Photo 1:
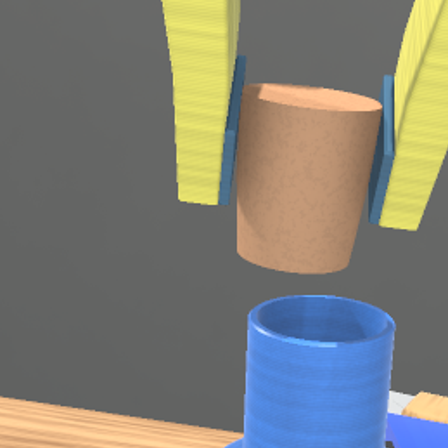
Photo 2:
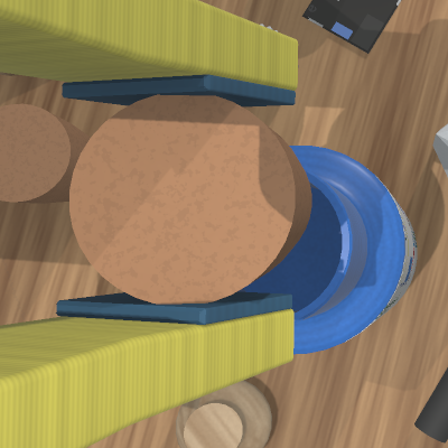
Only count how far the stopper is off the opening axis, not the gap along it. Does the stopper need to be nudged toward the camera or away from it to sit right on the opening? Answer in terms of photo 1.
Away from it
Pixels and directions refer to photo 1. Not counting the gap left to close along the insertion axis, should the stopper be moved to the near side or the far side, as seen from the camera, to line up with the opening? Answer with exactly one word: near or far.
far
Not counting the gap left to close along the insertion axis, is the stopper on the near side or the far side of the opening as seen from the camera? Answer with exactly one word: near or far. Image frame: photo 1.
near
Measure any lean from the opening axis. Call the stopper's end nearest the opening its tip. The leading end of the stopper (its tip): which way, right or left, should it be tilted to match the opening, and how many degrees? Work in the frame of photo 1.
Right, 3.5°
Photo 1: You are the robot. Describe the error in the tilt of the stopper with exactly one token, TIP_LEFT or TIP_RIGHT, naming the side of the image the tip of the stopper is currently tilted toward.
TIP_LEFT
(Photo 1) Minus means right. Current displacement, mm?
6.1 mm
